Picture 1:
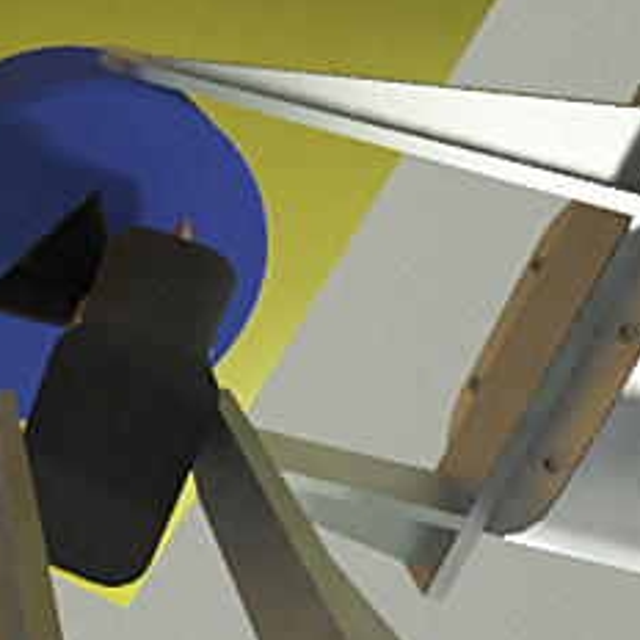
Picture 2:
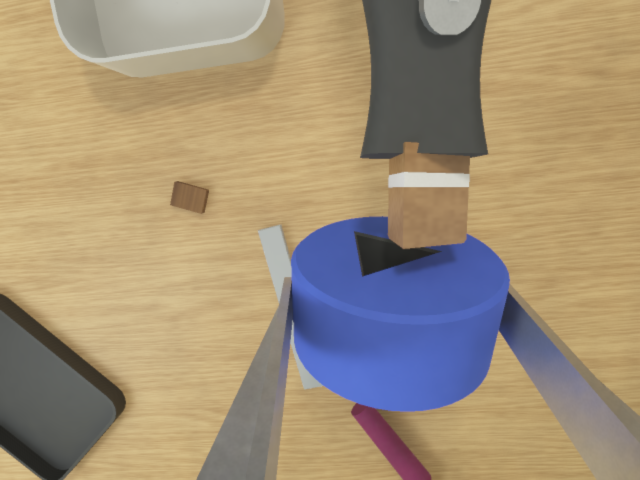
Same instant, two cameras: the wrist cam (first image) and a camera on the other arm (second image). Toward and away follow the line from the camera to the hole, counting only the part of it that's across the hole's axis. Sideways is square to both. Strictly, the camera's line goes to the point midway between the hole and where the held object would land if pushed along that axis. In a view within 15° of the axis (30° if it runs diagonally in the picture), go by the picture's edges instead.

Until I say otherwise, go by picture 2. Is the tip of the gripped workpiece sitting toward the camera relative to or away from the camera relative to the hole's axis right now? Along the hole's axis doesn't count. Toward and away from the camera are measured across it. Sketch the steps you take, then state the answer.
Picture 2: tip at (418, 243), hole at (385, 251)
Picture 1: tip at (160, 287), hole at (64, 280)
Let g be the gap along the axis, d the offset away from picture 2's camera, and s the offset to the right in picture 2
s ≈ 11.1 mm
In picture 2 it looks 3.7 mm out along the axis: 0.89 g + 0.46 d - 0.02 s = 3.7
In picture 1 it looks 7.6 mm out along the axis: 0.41 g - 0.67 d - 0.61 s = 7.6
Solving: g = 11.8 mm, d = -14.2 mm
Answer: toward

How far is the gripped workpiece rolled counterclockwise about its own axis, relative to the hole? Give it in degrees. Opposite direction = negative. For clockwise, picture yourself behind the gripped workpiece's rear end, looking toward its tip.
0

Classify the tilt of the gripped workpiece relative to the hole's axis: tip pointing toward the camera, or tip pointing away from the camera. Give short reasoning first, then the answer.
If it were straight, the gripped workpiece would be seen about 64° from end-on
It's seen about 83° from end-on
Its rear end leans 83 - 64 = 19° away from the camera, so its tip points toward the camera
Answer: toward

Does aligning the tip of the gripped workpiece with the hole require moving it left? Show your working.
Tip at (418, 243), hole at (385, 251)
Gap along the axis ≈ 11.6 mm
Pushed straight in, it lands at (414, 272)
Its miss has a component of 30.9 px right
Scale that way ≈ 2.79 px/mm
Offset = 30.9 / 2.79 = 11.1 mm
Answer: yes
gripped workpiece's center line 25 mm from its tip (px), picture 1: (146, 328)
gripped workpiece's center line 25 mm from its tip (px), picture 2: (420, 167)
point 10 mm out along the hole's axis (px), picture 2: (387, 227)
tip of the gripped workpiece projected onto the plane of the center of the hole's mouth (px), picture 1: (148, 265)

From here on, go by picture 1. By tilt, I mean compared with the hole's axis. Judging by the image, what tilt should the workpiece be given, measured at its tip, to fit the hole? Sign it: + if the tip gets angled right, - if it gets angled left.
-14°

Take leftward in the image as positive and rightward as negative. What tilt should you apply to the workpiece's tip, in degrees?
14°

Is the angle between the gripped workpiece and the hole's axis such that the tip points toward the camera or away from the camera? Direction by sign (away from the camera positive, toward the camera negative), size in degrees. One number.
12

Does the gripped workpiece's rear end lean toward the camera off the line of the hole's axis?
yes
